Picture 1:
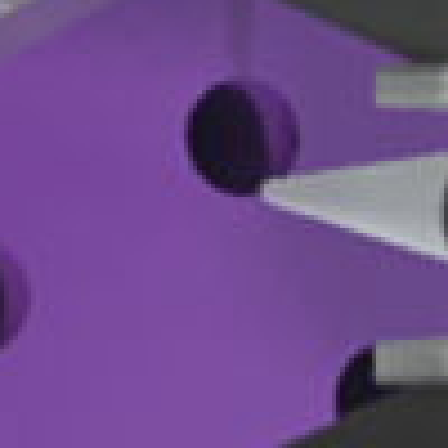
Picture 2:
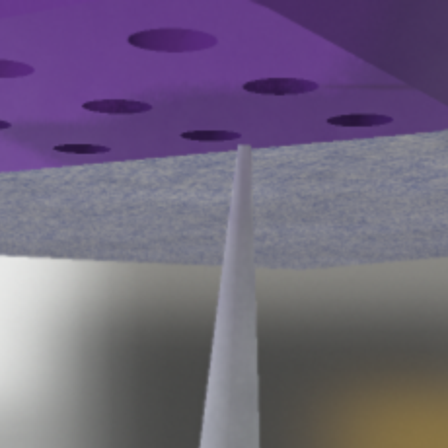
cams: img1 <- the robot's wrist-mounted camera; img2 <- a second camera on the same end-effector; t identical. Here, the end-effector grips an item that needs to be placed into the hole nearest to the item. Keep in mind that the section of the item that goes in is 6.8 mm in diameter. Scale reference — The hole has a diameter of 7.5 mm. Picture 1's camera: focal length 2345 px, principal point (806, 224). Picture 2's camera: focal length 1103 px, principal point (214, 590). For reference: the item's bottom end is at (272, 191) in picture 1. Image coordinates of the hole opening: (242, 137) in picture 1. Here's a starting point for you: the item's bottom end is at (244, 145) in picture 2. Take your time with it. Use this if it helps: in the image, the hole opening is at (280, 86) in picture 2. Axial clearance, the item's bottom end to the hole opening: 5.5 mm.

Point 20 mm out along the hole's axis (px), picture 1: (371, 126)
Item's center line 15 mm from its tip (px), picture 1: (372, 199)
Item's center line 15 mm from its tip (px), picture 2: (237, 303)
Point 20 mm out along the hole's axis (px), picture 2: (277, 298)
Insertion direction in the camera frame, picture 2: [0.00, -0.98, -0.22]
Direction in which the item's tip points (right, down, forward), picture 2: [0.05, -0.97, -0.22]
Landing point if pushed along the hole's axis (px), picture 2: (245, 86)
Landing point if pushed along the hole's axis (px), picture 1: (240, 192)
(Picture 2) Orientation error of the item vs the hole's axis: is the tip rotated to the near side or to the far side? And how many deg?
0 degrees
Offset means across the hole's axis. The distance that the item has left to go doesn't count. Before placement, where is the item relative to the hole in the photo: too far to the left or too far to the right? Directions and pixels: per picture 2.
It's too far to the left.
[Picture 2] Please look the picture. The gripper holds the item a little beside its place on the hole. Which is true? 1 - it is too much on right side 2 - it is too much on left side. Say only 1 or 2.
2
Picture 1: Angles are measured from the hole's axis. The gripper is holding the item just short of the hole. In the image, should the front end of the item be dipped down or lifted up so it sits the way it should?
down
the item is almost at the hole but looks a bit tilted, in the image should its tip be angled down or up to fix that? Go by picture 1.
its tip should be angled down.
